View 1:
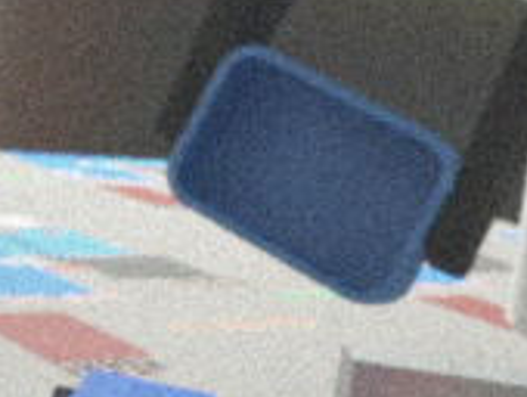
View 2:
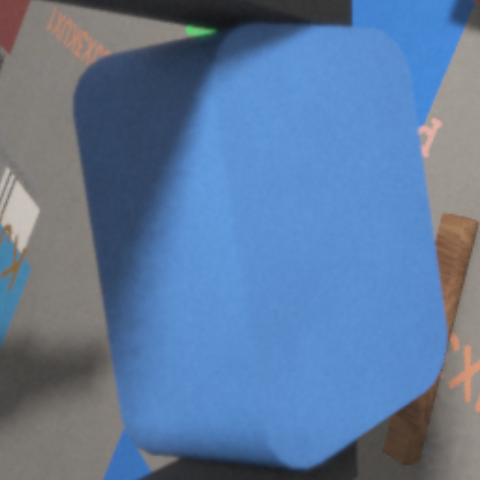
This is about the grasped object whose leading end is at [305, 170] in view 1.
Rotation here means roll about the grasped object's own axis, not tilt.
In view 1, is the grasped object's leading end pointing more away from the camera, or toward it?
toward

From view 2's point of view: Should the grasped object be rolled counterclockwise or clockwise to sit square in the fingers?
clockwise
